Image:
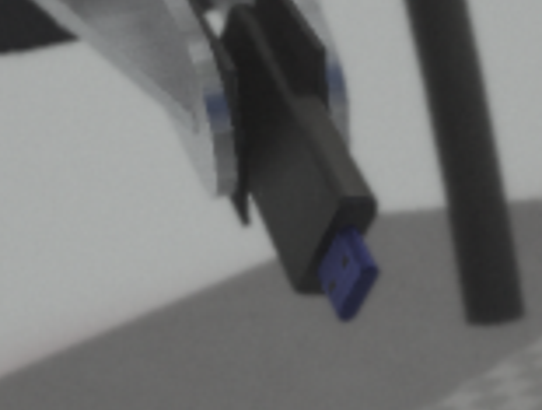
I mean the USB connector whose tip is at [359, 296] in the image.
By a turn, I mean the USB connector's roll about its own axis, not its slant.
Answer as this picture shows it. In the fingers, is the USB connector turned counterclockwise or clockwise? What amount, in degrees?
clockwise, 24°

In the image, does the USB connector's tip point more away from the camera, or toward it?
toward
